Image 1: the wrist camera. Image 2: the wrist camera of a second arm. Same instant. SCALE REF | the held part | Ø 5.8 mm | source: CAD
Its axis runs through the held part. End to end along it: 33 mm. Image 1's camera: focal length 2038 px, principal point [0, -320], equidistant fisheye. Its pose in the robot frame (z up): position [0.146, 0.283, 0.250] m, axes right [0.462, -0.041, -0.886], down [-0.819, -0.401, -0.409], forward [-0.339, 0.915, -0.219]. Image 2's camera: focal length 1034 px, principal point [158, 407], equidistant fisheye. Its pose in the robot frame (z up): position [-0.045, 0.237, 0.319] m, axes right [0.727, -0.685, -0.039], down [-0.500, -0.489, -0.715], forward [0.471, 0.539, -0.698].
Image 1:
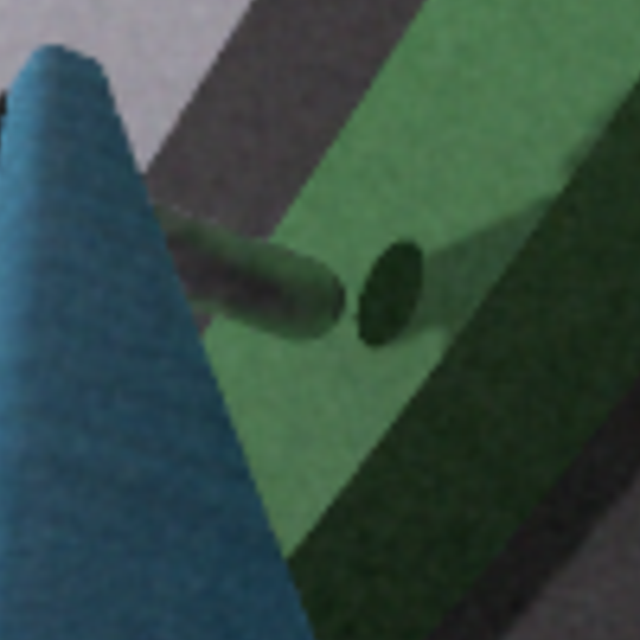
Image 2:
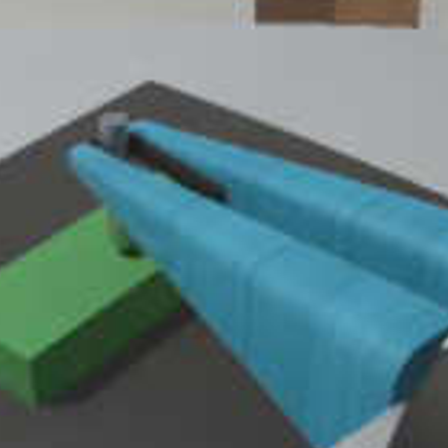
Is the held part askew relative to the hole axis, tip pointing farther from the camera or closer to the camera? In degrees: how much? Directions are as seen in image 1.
0°
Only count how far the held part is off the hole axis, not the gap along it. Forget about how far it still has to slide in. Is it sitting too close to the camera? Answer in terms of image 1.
No
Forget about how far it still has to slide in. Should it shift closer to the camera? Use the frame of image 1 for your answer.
Yes
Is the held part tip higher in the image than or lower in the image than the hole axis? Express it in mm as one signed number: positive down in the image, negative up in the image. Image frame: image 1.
2.4
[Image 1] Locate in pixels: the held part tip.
[336, 312]
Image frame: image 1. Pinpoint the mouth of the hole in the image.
[389, 293]
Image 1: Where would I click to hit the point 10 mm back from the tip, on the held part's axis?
[210, 266]
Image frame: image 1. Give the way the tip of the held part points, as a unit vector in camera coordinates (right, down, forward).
[0.89, 0.41, 0.22]
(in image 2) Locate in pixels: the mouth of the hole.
[135, 248]
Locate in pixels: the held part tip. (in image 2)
[123, 246]
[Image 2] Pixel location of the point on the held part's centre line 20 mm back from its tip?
[117, 170]
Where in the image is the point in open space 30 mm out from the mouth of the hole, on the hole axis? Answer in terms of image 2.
[127, 134]
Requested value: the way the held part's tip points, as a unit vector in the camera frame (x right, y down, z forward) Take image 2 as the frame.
[0.04, 0.71, 0.70]
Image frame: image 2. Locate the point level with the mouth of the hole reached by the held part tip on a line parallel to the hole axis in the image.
[123, 253]
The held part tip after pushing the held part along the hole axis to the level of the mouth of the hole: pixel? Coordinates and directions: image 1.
[363, 321]
